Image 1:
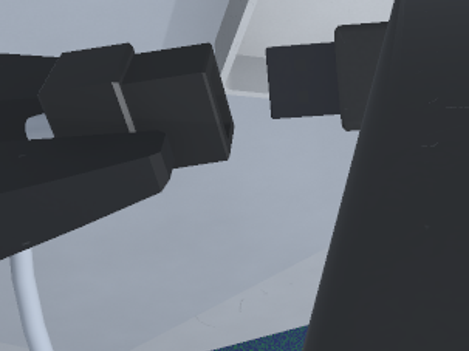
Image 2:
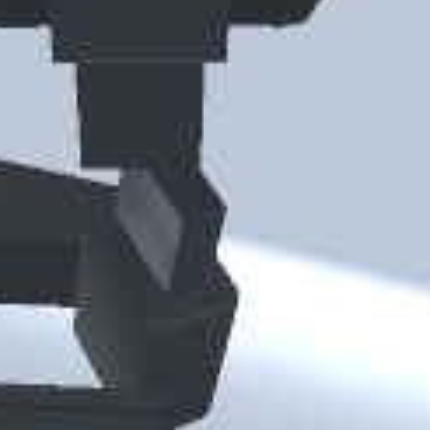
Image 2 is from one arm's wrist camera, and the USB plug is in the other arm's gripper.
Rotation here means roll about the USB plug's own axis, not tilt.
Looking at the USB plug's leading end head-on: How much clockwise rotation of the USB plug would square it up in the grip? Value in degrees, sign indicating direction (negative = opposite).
27
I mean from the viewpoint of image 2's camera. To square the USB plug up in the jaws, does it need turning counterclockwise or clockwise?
clockwise
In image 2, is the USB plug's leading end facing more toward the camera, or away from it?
toward
